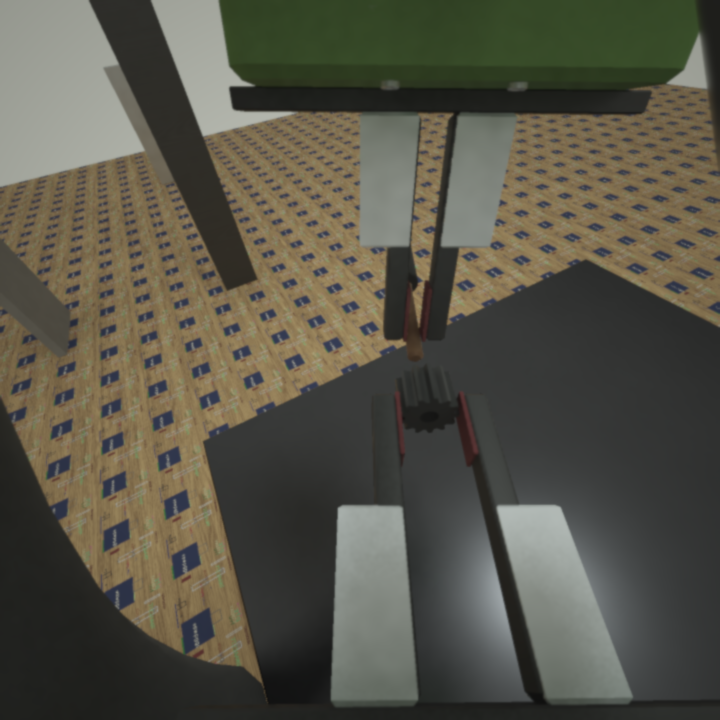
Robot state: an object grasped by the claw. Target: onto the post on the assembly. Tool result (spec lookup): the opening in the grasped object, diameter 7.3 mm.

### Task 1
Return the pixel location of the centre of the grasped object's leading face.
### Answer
(422, 382)
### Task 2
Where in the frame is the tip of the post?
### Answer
(415, 358)
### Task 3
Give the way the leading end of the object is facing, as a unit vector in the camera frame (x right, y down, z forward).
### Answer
[-0.03, -0.73, 0.68]
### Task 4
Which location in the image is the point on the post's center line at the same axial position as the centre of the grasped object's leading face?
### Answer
(419, 383)
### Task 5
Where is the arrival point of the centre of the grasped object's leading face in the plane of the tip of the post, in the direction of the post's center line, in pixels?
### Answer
(418, 357)
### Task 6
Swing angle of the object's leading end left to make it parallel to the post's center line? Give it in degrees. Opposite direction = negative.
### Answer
-2
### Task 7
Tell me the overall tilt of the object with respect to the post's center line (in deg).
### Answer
2
